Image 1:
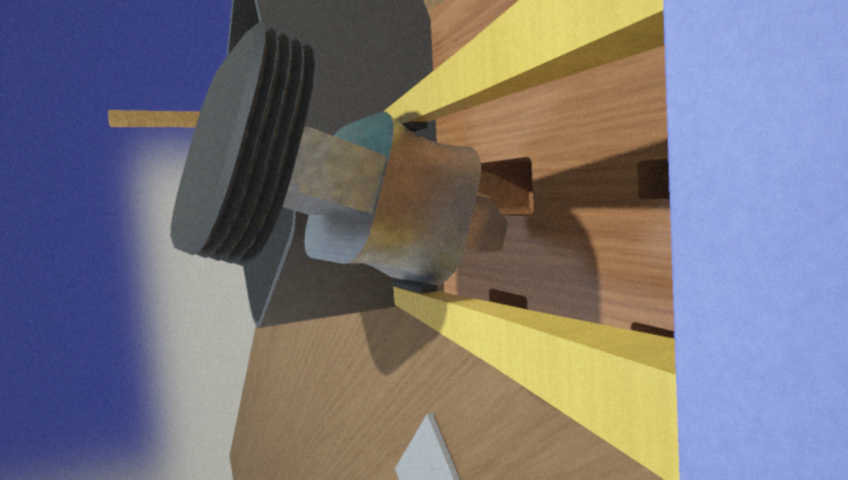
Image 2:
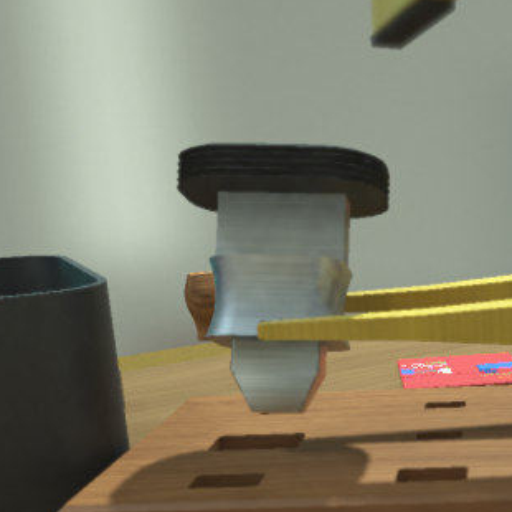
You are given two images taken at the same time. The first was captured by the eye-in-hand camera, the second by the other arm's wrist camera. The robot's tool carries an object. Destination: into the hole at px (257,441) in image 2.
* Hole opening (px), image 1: (502, 187)
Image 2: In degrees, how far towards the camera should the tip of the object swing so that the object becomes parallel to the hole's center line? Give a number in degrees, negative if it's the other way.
-17.9
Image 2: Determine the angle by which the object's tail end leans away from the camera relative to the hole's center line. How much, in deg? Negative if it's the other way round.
17.9
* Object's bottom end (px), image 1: (488, 235)
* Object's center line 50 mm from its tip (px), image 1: (302, 175)
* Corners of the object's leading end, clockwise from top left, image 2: (250, 411), (299, 412), (304, 414), (256, 412)
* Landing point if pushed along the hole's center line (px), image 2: (281, 452)
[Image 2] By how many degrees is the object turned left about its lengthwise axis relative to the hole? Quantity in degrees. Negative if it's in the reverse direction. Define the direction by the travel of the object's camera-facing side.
-1.3
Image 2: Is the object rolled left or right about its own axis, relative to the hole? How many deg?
Right, 1.3 deg
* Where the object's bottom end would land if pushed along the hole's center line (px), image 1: (525, 231)
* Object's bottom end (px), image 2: (277, 412)
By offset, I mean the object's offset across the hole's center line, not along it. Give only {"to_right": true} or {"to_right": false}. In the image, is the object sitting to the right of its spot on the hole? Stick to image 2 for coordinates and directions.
{"to_right": true}
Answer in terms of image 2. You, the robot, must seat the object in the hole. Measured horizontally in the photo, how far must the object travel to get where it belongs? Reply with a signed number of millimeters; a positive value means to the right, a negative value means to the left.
-6.3 mm
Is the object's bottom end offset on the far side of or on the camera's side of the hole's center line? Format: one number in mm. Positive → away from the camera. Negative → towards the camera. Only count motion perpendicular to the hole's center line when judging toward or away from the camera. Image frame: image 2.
-13.7
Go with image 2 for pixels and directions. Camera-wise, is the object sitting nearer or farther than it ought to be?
nearer
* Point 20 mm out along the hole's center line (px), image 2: (250, 374)
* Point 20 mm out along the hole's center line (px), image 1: (439, 191)
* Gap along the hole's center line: 11.6 mm
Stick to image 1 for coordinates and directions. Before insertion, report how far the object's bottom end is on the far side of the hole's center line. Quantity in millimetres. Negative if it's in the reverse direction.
-8.8
